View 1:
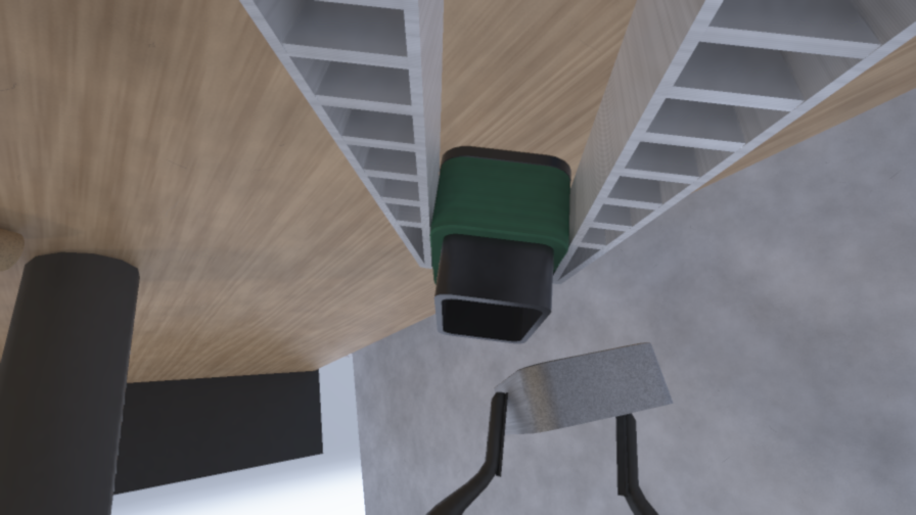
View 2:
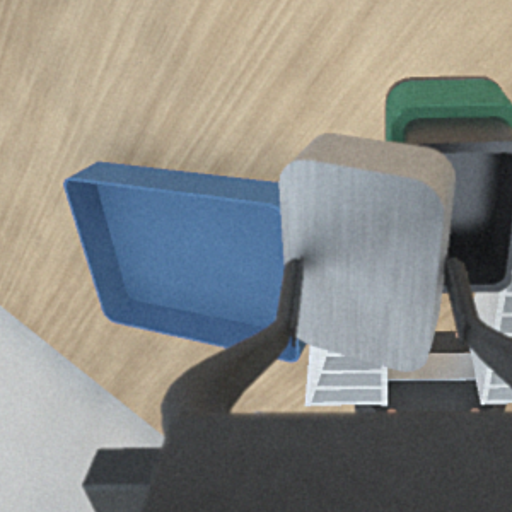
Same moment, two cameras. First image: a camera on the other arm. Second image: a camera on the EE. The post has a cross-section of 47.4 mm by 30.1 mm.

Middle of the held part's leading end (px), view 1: (561, 368)
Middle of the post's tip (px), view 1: (486, 323)
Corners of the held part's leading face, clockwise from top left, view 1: (490, 389), (521, 366), (661, 338), (586, 370)
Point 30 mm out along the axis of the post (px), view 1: (475, 431)
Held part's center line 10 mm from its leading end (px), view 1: (571, 403)
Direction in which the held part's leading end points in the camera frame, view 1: [-0.20, -0.91, 0.37]
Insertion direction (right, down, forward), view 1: [0.12, -0.92, 0.38]
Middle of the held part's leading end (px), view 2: (375, 236)
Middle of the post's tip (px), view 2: (462, 223)
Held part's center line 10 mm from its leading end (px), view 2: (362, 261)
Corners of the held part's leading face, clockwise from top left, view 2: (306, 128), (459, 152), (437, 333), (311, 301)
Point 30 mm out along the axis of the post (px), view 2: (488, 302)
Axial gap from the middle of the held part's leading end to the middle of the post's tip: 9.9 mm
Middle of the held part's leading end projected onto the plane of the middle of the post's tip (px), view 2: (374, 215)
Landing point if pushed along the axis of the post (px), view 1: (562, 335)
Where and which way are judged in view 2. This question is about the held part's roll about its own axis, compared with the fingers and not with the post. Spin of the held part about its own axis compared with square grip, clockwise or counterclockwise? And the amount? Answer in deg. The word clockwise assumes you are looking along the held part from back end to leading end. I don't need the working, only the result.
0.3° clockwise
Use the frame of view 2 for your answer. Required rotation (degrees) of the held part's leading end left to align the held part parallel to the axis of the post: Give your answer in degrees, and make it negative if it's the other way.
17.9
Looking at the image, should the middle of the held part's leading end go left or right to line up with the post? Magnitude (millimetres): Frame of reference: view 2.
22.5 mm right
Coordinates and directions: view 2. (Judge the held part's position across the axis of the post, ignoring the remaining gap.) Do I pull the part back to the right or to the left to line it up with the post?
right
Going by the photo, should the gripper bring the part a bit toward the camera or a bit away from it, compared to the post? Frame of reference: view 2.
A bit away from the camera, 7.4 mm.
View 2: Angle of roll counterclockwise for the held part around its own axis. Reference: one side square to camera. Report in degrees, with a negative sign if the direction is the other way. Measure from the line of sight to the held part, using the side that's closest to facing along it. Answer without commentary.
20.4
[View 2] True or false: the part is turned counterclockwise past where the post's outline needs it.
False
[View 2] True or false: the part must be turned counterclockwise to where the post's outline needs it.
True
